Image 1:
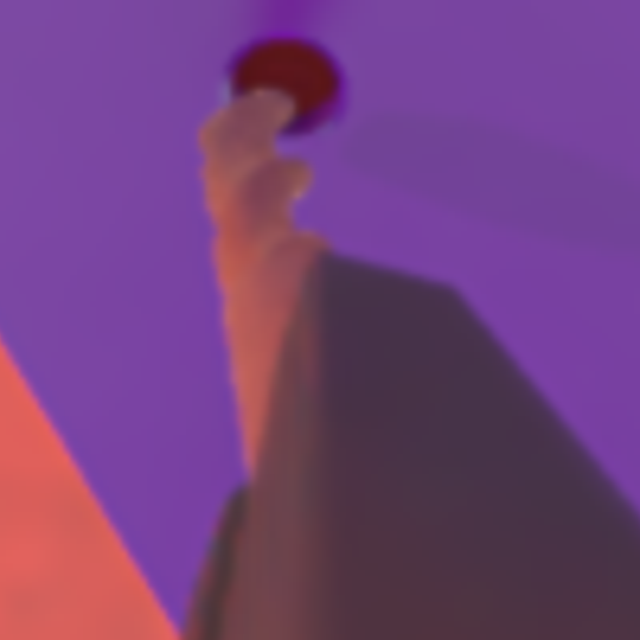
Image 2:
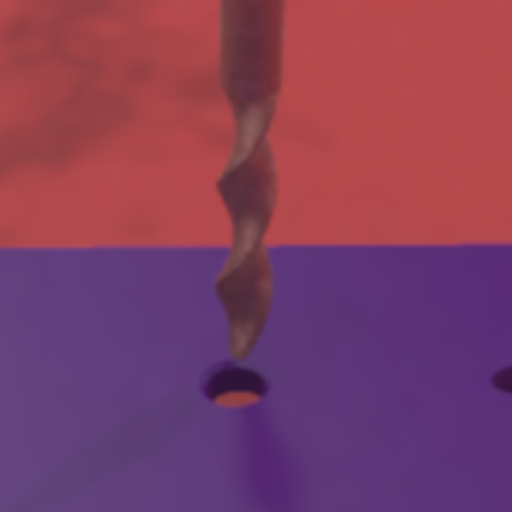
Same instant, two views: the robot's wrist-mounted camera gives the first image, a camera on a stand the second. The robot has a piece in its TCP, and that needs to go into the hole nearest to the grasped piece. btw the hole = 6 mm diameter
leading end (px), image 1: (245, 121)
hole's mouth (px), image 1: (284, 92)
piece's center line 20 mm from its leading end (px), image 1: (266, 220)
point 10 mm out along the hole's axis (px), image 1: (272, 168)
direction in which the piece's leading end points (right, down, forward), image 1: [-0.08, -0.31, 0.95]
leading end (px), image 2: (241, 338)
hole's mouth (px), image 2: (235, 382)
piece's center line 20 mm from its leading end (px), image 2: (246, 197)
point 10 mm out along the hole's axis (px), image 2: (227, 301)
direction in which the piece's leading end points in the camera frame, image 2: [-0.12, 0.52, 0.85]
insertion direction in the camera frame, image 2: [-0.02, 0.67, 0.74]
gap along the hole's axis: 4.1 mm
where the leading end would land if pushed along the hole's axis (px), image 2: (244, 371)
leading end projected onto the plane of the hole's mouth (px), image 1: (250, 91)
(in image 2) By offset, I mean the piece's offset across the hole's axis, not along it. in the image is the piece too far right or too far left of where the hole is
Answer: too far right
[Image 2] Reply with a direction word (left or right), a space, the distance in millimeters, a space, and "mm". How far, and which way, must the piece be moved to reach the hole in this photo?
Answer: left 1.0 mm
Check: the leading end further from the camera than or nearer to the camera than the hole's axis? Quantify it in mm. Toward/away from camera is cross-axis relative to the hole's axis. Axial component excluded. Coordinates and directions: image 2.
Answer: 1.5 mm further
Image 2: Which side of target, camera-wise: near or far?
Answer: Far.
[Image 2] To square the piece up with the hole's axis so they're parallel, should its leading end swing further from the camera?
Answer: no
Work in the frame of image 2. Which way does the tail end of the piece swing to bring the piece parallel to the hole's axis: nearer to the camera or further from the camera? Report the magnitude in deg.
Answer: 11.3° further
